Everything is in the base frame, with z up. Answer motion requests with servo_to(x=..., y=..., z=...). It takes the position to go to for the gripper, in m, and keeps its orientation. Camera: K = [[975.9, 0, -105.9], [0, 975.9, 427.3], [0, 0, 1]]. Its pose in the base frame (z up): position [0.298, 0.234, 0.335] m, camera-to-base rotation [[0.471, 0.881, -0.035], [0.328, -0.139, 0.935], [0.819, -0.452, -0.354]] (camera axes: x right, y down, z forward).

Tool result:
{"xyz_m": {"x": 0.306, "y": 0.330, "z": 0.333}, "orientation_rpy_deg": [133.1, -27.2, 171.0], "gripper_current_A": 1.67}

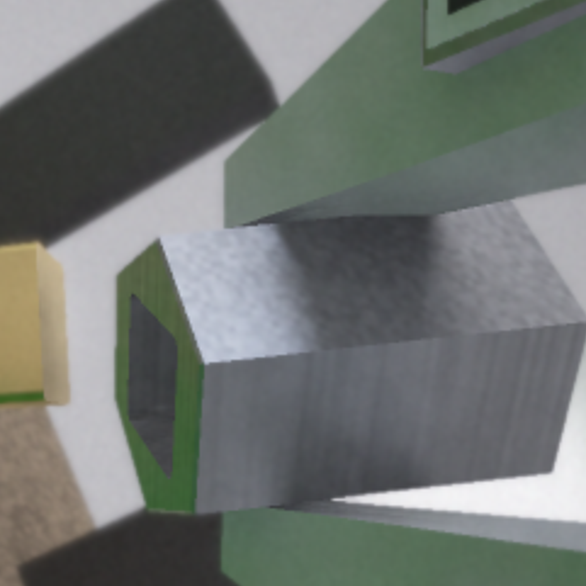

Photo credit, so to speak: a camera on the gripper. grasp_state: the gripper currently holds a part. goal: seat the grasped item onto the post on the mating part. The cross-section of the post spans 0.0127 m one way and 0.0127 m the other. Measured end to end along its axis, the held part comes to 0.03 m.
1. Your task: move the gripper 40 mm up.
servo_to(x=0.306, y=0.330, z=0.373)
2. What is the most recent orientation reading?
[133.1, -27.2, 171.0]
